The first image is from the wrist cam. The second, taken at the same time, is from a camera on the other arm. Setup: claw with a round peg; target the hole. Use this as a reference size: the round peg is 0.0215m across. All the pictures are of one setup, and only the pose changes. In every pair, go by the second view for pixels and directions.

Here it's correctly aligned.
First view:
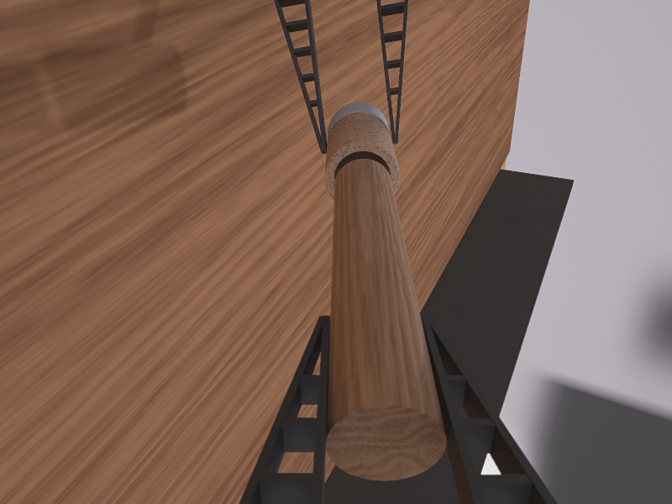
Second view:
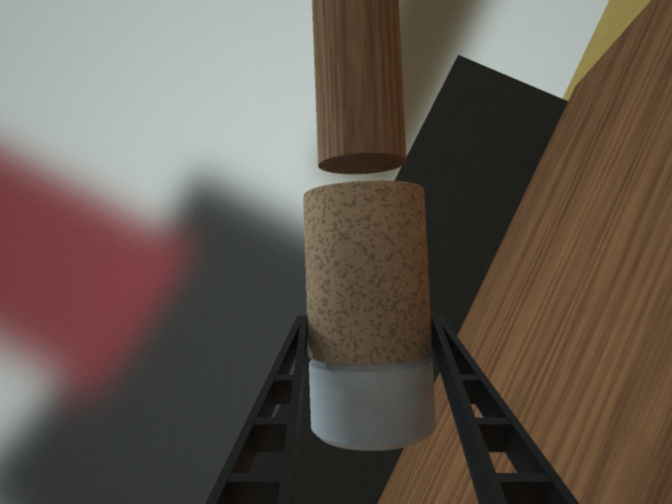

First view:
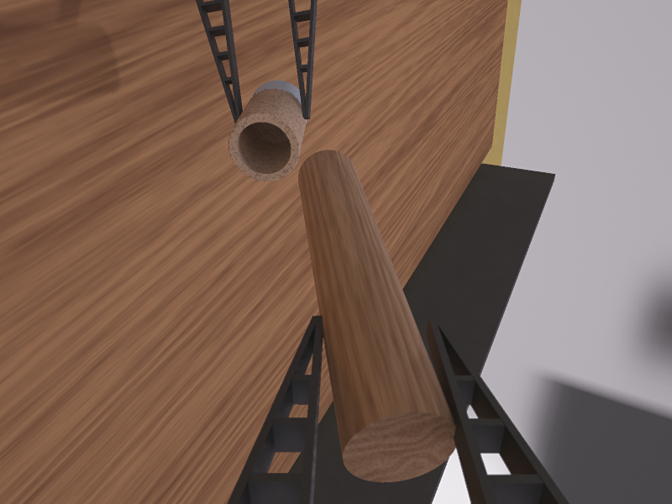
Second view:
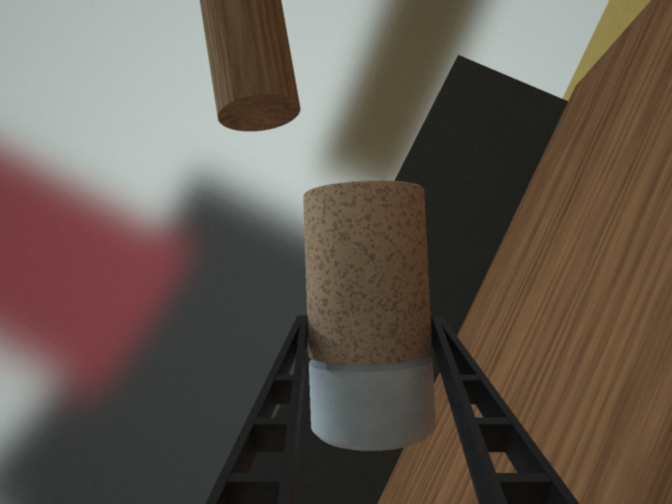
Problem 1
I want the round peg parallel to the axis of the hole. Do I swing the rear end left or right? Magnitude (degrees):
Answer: 8° right
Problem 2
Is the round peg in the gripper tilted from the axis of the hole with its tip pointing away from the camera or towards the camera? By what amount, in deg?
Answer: 4° towards
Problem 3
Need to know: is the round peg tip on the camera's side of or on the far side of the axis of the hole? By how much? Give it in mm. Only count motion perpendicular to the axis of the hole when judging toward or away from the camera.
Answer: 8 mm to the far side
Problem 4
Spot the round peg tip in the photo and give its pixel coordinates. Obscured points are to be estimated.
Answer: [259, 114]
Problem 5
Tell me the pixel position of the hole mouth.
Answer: [363, 192]
